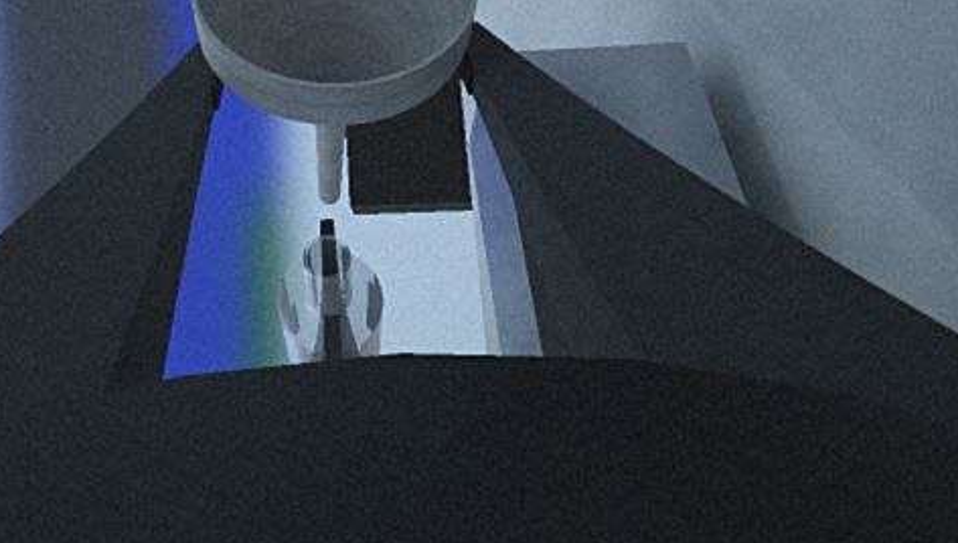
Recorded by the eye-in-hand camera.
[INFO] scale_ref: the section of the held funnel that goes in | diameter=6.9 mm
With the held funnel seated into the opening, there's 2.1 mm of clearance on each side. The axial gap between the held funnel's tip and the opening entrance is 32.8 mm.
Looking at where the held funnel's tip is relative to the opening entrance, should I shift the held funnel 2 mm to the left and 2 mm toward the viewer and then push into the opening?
Not yet. Tilt the held funnel's tail end 2° to the left, pivoting on its leading end. Then make that move, and push it straight in.
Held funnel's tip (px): (329, 194)
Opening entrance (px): (326, 257)
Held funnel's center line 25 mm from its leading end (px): (330, 139)
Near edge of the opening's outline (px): (328, 276)
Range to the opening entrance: 21.5 cm
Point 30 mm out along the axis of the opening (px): (322, 206)
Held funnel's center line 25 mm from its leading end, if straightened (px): (325, 139)
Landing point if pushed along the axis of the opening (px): (333, 250)
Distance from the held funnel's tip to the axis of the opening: 3 mm
